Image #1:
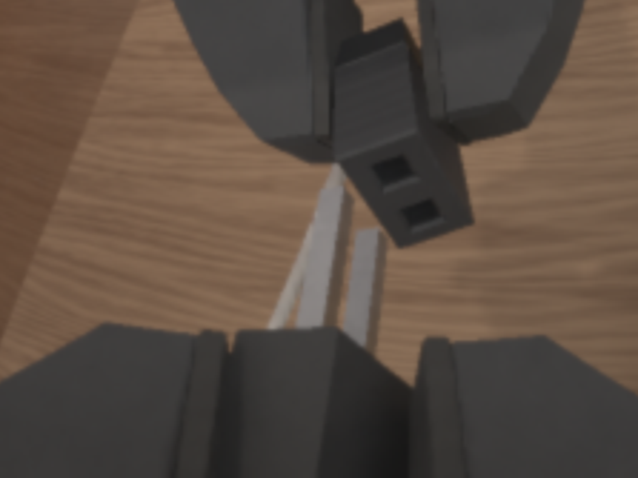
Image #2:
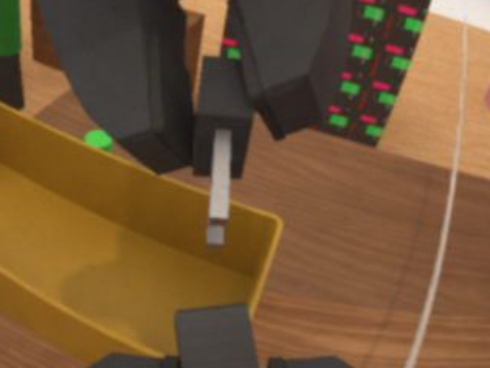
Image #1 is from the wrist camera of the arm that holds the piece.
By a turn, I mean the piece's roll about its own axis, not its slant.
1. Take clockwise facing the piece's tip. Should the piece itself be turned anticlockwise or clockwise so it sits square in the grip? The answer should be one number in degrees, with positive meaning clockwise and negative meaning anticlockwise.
-27
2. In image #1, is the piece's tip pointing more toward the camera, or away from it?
Away
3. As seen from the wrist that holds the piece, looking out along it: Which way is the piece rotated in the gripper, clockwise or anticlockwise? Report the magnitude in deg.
Anticlockwise, 27°
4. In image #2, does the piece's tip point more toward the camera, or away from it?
Toward
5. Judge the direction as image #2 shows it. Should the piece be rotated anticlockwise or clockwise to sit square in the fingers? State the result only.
Anticlockwise
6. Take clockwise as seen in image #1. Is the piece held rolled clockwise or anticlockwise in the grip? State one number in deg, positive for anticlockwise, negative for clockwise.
27
